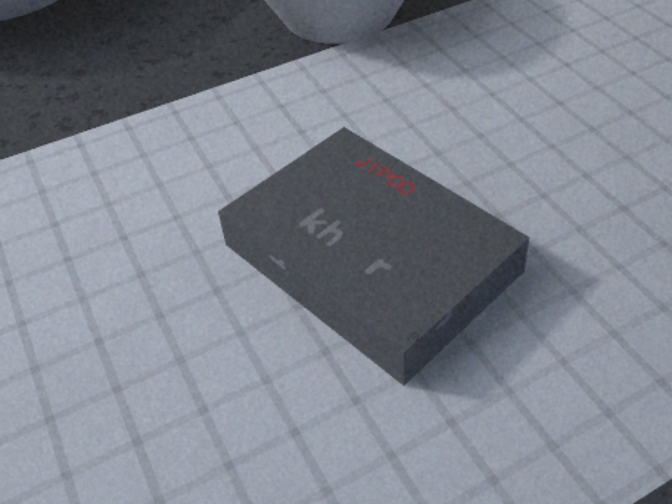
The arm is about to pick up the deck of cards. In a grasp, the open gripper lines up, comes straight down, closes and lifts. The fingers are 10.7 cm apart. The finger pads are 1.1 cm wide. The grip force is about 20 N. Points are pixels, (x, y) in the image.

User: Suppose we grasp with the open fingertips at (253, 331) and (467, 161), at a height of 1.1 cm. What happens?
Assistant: It's held firmly, and lifts cleanly.
